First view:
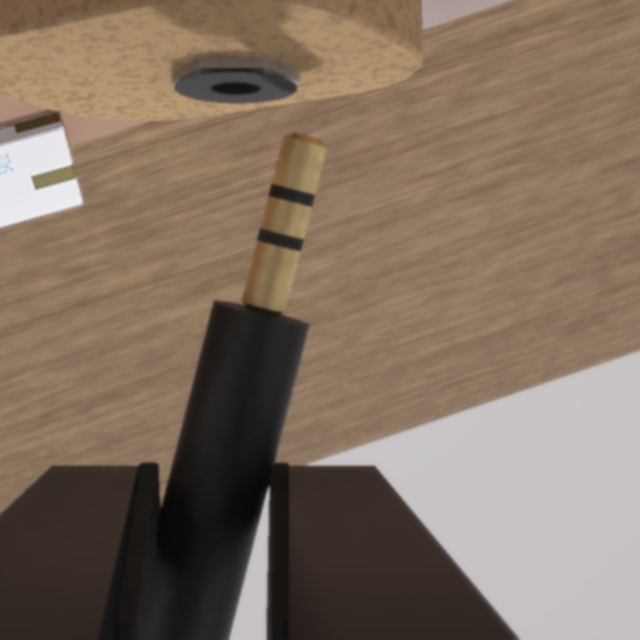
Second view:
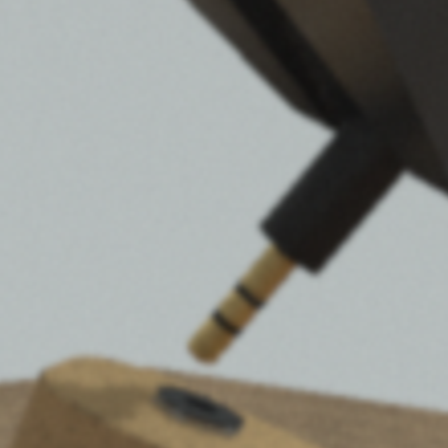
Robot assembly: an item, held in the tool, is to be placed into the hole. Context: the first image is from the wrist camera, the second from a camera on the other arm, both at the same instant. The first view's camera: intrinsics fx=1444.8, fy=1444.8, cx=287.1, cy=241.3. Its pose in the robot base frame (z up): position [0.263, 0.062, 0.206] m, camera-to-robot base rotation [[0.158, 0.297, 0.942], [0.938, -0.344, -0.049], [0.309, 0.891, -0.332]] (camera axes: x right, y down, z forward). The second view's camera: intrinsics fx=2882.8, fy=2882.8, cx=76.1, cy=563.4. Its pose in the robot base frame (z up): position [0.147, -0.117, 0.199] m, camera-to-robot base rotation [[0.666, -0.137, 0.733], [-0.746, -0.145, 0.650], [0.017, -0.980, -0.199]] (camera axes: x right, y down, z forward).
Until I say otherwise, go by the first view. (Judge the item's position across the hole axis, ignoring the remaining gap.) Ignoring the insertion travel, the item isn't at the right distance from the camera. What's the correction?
Bring it closer to the camera.
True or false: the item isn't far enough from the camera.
False
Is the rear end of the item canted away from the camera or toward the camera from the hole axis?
Away
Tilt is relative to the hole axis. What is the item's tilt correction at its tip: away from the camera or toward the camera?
The tip needs 10° away from the camera.
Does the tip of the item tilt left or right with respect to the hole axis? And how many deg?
Right, 14 deg
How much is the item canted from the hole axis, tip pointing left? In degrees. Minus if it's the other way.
-14
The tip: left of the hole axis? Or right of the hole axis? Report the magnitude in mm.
Right, 5.4 mm
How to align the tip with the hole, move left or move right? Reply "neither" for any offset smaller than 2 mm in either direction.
Left
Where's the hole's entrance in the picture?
[235, 88]
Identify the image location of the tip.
[306, 136]
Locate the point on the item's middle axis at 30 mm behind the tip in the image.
[210, 513]
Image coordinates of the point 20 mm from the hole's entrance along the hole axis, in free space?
[234, 354]
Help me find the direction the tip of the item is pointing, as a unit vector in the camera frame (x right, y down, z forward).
[0.25, -0.97, -0.02]
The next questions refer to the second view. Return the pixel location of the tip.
[197, 357]
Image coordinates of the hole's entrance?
[200, 405]
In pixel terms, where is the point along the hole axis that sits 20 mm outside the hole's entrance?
[280, 215]
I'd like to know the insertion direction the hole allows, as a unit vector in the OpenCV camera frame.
[-0.36, 0.88, 0.29]
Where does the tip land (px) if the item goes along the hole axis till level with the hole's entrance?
[185, 385]
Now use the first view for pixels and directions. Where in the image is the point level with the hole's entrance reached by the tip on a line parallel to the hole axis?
[306, 96]
